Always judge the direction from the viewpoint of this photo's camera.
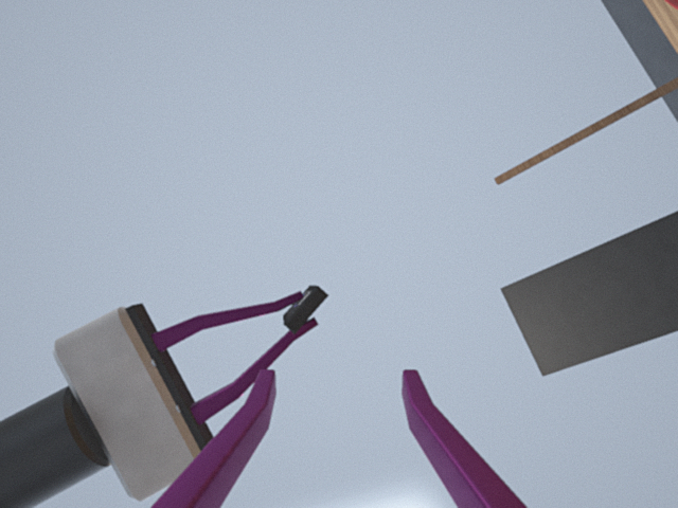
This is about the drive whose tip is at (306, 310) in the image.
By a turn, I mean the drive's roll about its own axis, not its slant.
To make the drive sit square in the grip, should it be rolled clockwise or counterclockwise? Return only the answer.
Clockwise

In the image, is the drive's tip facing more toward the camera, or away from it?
Toward
